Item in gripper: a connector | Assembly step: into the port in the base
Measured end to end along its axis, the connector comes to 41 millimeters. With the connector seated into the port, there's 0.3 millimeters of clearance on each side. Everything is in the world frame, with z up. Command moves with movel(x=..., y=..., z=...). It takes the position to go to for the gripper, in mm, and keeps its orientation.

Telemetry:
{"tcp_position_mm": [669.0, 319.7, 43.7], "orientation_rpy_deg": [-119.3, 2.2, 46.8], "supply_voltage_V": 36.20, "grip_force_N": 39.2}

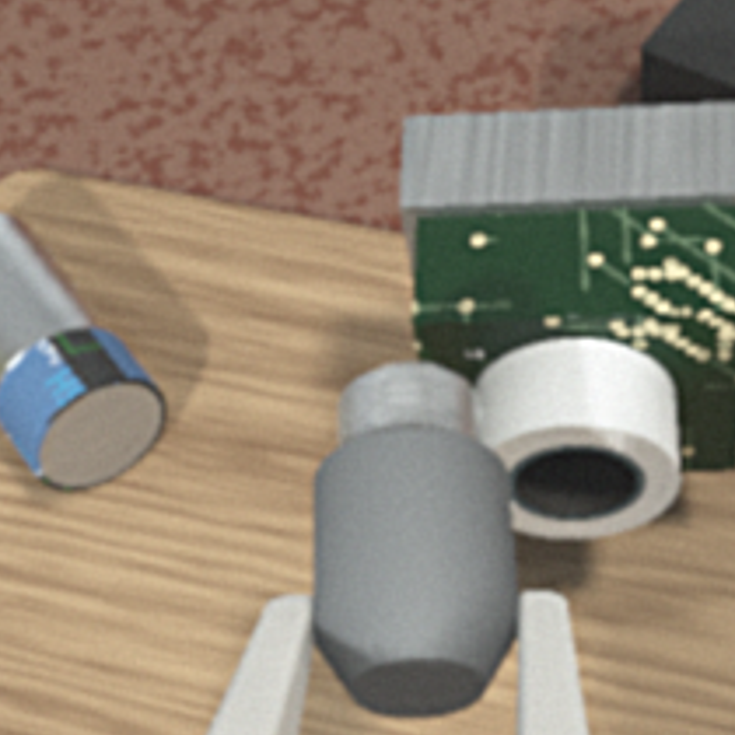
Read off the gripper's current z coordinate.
43.7 mm
